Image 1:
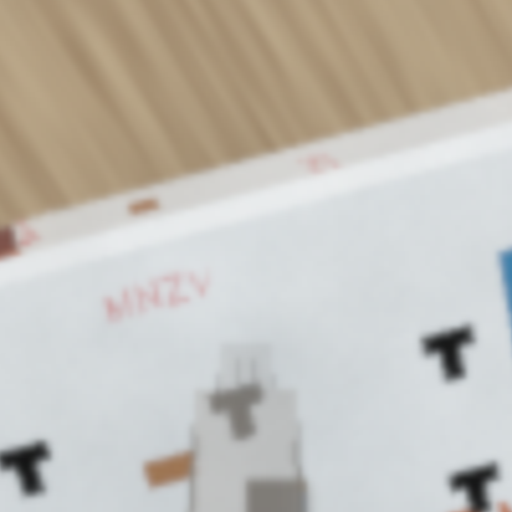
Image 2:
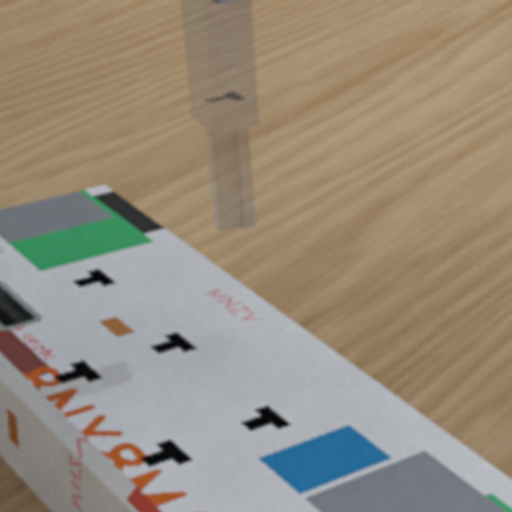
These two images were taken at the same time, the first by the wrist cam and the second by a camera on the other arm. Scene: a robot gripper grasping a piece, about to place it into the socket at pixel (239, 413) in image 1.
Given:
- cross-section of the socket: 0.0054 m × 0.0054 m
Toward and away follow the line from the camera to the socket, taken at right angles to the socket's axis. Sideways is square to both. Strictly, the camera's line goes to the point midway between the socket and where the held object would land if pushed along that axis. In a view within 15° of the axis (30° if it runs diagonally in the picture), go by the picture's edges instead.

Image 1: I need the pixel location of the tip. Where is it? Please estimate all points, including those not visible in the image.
(245, 367)

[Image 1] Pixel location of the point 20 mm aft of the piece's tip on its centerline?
(245, 449)

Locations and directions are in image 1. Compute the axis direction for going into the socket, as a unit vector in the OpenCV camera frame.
[-0.14, -0.45, 0.88]

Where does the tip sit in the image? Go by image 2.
(233, 226)

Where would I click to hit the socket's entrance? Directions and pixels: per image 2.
(170, 345)

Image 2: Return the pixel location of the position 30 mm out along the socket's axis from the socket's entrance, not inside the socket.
(172, 137)

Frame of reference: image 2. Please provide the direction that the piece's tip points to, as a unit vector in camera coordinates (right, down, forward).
[0.07, 0.86, 0.51]

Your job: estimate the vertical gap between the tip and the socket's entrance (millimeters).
15.9 mm

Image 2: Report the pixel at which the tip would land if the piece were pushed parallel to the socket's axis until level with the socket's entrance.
(229, 329)

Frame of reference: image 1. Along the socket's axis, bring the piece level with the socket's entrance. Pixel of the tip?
(222, 322)

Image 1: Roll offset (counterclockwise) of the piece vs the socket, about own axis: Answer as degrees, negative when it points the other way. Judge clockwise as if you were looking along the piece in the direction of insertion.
-13

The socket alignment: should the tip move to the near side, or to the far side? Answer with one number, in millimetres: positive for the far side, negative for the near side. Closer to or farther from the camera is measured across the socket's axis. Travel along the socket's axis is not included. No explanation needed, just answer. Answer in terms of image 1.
9.1

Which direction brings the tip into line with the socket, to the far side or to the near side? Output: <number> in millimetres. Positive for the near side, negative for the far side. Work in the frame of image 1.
-9.1

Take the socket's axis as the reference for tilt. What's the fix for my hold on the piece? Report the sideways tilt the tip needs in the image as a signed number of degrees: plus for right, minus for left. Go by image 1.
-9°

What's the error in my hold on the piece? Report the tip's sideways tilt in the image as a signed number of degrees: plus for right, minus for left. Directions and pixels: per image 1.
9°

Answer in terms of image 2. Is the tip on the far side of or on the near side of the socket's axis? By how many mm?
far side, 4.9 mm

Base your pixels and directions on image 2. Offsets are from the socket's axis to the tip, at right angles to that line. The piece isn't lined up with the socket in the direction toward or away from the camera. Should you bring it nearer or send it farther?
Nearer

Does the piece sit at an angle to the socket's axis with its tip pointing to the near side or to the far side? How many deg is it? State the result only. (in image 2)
near side, 7 degrees

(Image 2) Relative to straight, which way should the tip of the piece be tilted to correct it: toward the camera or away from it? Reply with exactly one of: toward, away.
away

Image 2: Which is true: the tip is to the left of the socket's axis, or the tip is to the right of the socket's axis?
right

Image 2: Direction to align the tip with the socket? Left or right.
left

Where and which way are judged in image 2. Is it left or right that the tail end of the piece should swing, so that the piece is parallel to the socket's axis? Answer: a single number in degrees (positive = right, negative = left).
6

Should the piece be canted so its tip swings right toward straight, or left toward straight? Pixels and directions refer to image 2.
Left
